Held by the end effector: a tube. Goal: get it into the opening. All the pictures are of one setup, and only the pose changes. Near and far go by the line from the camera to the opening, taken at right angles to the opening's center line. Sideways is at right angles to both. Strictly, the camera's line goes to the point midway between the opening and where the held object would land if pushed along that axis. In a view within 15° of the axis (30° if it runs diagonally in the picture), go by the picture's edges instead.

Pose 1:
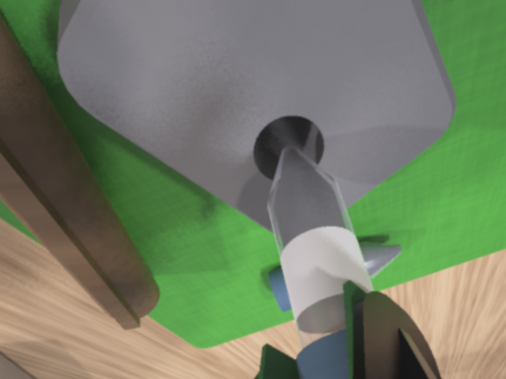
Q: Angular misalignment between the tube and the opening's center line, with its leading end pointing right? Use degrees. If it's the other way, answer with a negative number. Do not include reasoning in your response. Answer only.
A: 1
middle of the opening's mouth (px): (289, 152)
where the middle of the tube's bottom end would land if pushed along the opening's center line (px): (289, 152)
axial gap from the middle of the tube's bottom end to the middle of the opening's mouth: 0.3 mm

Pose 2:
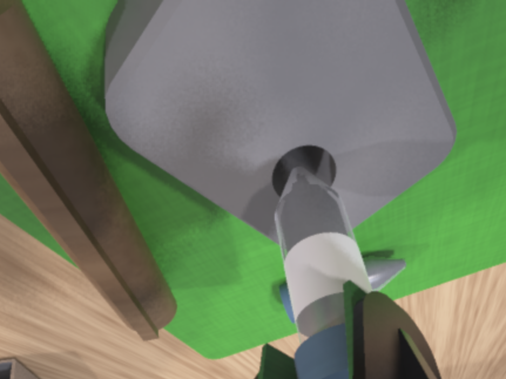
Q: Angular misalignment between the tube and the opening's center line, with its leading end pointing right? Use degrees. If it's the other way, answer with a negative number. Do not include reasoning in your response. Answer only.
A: 2
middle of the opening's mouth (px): (304, 176)
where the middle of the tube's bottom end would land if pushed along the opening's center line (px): (297, 171)
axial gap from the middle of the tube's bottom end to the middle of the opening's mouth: 1.3 mm

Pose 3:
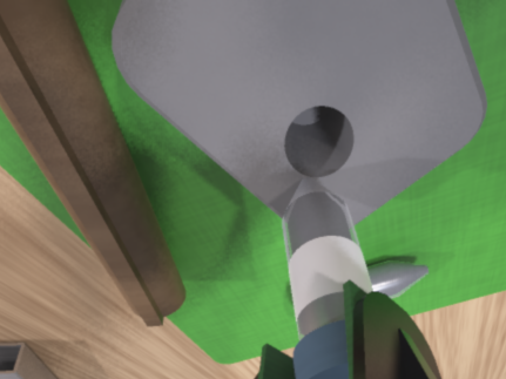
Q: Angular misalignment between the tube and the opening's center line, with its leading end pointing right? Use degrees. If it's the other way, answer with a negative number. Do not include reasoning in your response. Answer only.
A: 0
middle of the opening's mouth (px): (319, 144)
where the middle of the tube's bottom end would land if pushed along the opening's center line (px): (306, 179)
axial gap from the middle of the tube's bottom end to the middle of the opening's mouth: 2.7 mm

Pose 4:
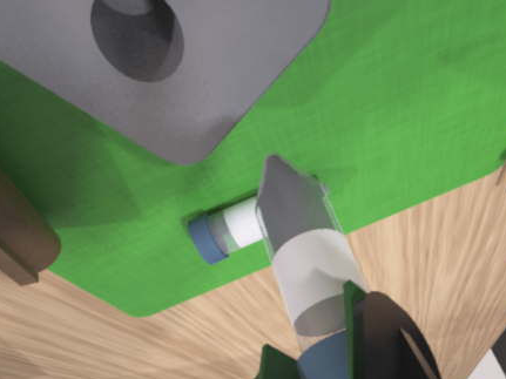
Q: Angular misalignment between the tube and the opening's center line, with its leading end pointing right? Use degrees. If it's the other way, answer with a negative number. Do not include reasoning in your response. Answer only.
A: 0
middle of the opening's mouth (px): (140, 37)
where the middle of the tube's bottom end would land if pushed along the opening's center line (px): (251, 104)
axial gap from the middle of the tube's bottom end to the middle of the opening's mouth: 23.4 mm

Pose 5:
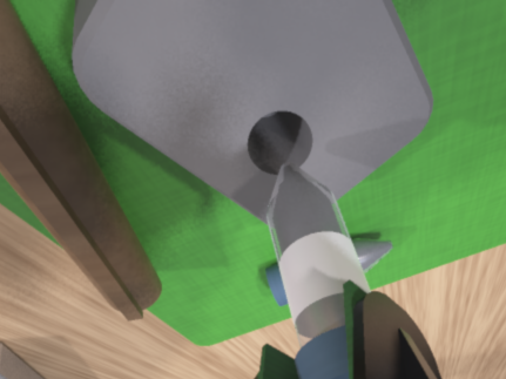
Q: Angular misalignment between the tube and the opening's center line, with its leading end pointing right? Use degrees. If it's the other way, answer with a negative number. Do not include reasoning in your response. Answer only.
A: 0
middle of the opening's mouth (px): (280, 145)
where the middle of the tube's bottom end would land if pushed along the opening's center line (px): (280, 145)
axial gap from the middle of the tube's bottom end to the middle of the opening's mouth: 11.0 mm

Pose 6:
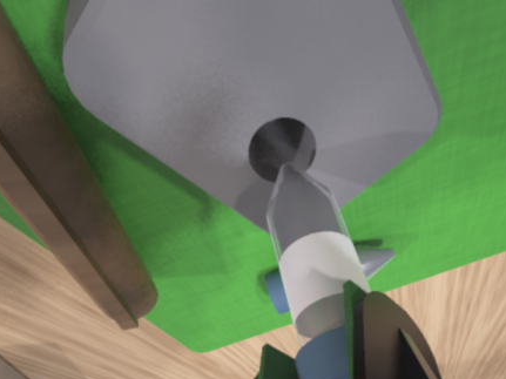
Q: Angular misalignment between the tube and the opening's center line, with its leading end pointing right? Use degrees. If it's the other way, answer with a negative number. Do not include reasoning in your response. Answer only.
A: 0
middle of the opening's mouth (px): (282, 152)
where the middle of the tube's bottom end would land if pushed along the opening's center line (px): (285, 159)
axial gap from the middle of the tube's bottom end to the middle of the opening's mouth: 4.6 mm

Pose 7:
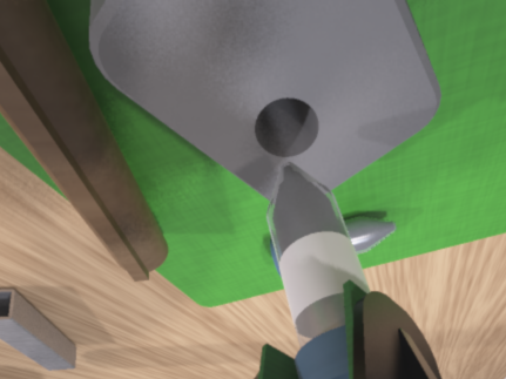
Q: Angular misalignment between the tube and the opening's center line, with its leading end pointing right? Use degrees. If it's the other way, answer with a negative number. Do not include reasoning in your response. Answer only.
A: -5
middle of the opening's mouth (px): (287, 129)
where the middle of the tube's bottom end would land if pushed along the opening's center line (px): (280, 124)
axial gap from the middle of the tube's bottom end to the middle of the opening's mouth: 17.9 mm

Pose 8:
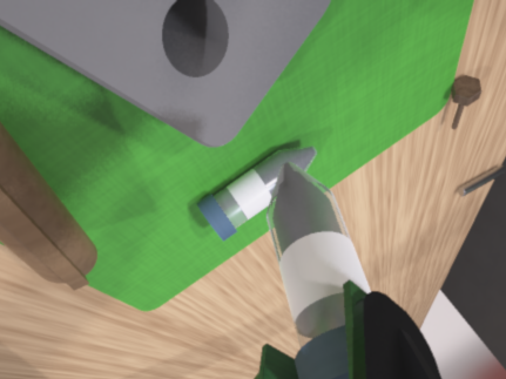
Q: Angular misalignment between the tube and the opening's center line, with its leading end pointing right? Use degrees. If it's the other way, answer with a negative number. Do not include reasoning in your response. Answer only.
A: 13
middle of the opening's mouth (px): (196, 38)
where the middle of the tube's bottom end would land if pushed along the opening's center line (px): (216, 76)
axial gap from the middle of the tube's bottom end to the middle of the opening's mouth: 42.7 mm
